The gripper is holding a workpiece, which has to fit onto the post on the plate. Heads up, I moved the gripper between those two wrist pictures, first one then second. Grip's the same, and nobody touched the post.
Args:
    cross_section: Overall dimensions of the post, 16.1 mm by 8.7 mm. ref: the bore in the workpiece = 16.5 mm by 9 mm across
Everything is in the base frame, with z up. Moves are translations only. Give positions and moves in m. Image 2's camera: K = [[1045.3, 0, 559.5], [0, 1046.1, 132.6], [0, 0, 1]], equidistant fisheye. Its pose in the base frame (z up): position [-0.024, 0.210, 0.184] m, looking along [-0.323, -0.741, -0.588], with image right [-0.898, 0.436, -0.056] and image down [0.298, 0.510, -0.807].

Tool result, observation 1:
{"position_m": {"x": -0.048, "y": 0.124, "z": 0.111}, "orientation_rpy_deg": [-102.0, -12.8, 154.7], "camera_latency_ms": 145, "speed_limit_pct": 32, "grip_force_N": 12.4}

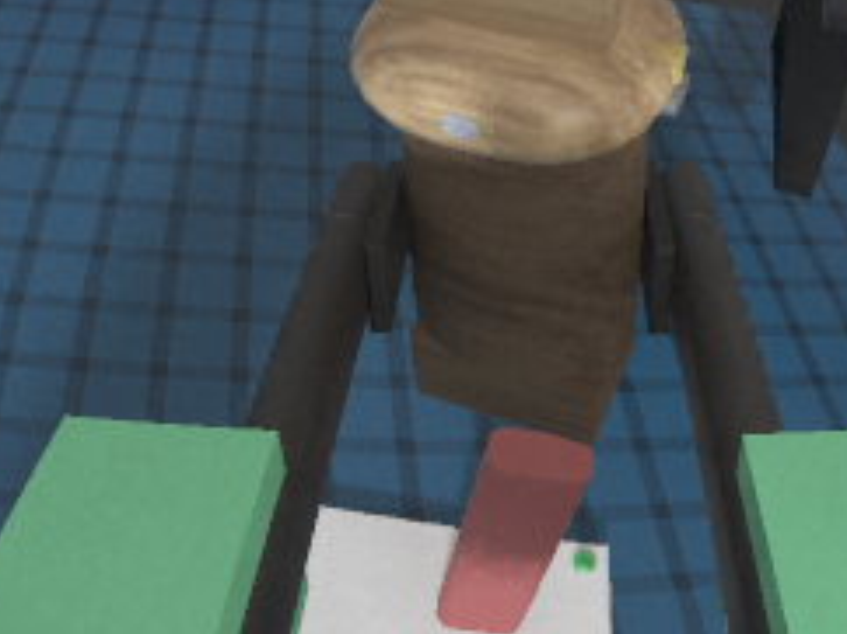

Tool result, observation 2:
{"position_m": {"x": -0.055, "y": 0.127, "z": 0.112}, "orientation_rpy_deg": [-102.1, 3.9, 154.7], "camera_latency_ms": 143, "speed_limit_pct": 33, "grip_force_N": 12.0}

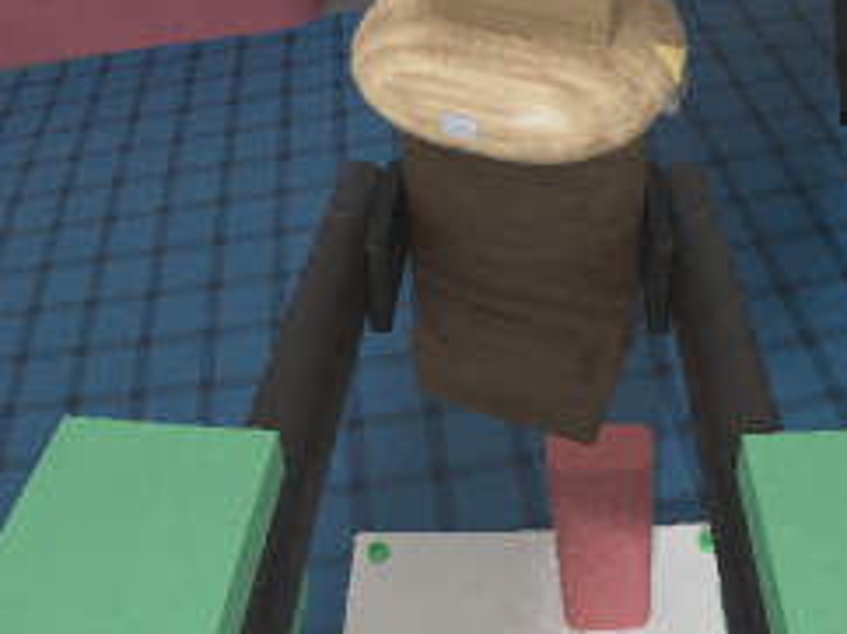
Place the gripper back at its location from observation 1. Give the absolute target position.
{"x": -0.048, "y": 0.124, "z": 0.111}
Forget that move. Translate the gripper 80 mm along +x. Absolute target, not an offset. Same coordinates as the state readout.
{"x": 0.025, "y": 0.127, "z": 0.112}
